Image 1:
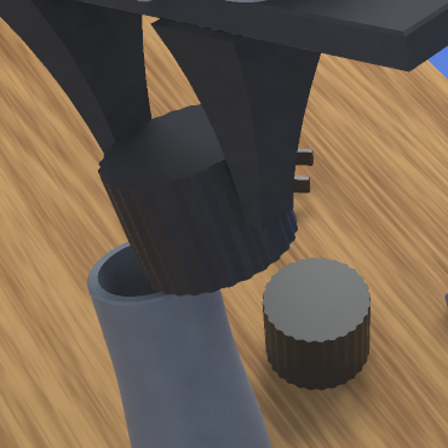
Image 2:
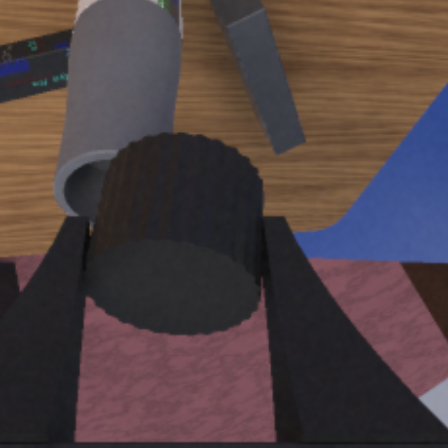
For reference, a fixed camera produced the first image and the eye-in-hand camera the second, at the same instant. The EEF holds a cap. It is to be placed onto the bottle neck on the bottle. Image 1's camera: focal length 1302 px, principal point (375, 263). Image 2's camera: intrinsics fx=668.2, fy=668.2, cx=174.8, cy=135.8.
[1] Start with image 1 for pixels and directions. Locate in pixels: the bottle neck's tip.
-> (148, 266)
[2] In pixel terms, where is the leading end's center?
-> (220, 247)
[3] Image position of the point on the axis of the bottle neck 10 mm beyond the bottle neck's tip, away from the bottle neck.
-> (136, 224)
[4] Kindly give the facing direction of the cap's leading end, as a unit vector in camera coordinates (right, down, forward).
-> [0.27, 0.82, 0.51]
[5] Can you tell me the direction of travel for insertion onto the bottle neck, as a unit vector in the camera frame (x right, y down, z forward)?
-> [0.15, 0.83, 0.55]
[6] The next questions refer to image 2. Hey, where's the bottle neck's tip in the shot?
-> (112, 194)
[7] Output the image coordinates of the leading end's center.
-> (184, 187)
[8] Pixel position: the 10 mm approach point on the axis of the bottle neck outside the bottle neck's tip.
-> (109, 231)
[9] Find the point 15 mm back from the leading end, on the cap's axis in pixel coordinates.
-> (176, 250)
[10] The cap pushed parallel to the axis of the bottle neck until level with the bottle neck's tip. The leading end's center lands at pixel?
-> (184, 170)
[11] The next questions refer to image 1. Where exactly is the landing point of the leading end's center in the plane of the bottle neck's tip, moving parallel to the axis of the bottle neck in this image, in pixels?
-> (225, 267)
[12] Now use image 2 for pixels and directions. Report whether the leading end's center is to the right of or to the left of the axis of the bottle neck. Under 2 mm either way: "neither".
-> Right
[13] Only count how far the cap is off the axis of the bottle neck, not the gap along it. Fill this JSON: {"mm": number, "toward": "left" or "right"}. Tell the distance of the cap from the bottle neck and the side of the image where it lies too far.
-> {"mm": 14.5, "toward": "right"}
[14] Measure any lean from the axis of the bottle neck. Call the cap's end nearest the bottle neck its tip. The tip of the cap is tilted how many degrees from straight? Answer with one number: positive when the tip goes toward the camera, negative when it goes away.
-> +4°
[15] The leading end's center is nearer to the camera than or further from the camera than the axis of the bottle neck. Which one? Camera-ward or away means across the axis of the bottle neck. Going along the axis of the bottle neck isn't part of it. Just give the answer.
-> Nearer
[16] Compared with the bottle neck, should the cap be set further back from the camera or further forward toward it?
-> Further back
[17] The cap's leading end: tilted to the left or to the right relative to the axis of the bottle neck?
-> Right
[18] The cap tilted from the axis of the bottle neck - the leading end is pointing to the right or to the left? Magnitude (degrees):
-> Right, 6°
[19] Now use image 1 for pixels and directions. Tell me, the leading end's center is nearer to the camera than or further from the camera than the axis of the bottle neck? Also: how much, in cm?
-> Nearer, 0.80 cm
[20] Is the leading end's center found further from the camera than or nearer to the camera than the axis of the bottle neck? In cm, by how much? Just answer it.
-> Nearer, 0.80 cm
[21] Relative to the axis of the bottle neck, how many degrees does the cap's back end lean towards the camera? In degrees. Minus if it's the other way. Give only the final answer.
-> -3
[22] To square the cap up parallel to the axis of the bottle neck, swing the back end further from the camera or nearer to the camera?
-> Nearer
